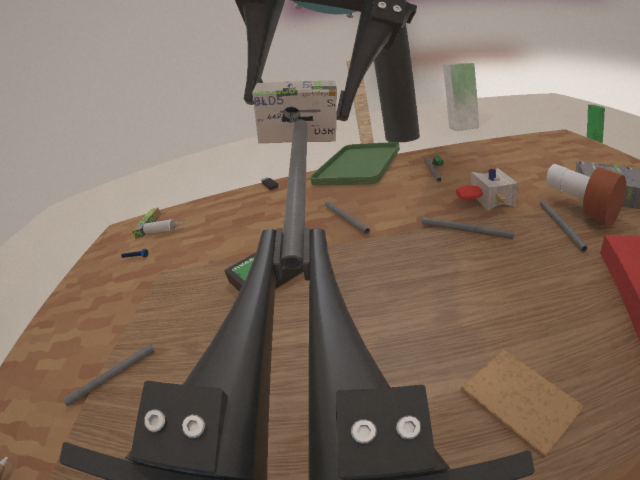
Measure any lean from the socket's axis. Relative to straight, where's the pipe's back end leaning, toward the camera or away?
It's leaning away from the camera.
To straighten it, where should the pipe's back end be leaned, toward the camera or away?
It should be leaned toward the camera.
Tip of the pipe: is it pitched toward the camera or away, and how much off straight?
Toward, 2.5°
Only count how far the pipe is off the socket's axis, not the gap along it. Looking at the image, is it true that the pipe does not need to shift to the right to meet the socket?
Yes
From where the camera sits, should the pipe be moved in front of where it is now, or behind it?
in front
